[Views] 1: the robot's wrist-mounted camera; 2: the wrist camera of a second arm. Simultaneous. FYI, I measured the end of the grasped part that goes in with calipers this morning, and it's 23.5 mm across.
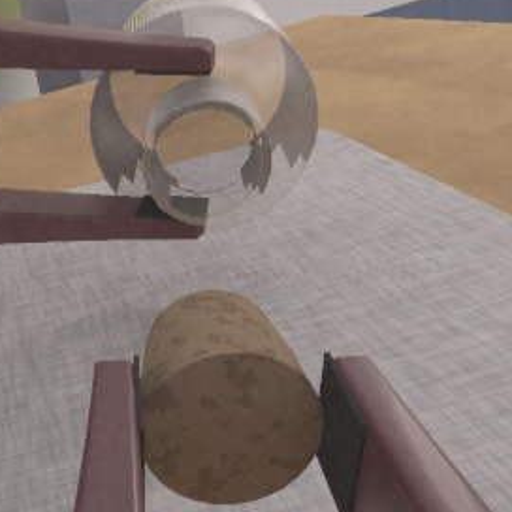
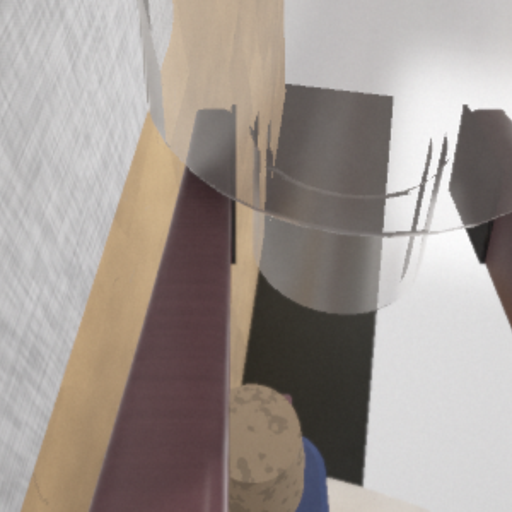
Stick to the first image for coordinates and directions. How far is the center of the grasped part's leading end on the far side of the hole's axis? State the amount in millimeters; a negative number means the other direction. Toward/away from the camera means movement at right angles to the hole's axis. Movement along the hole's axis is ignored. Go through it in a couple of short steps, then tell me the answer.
The first image: leading end at (209, 347), hole at (206, 165)
The second image: leading end at (252, 431), hole at (336, 244)
Let g be the gap along the axis, d the offset away from the first image's camera, and s the offset to the right in the first image
s ≈ -2.4 mm
In the first image it looks 28.6 mm out along the axis: 0.28 g + 0.96 d + 0.02 s = 28.6
In the second image it looks 40.8 mm out along the axis: 0.67 g + 0.06 d - 0.74 s = 40.8
Solving: g = 57.1 mm, d = 13.2 mm
So: 13.2
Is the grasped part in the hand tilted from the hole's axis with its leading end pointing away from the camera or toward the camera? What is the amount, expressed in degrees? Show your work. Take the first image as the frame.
If it were straight, the grasped part would be seen about 29° from end-on
It's seen about 31° from end-on
Its back end leans 31 - 29 = 2° away from the camera, so its leading end points toward the camera
So: toward, 2°
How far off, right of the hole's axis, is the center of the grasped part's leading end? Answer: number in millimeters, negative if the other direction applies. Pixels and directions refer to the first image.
-2.4
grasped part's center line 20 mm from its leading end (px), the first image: (227, 418)
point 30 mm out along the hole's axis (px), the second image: (323, 352)
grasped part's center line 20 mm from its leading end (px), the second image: (250, 469)
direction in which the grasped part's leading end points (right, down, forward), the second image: [0.00, -0.76, -0.66]
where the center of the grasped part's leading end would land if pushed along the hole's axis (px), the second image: (256, 248)
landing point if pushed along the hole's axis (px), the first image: (200, 222)
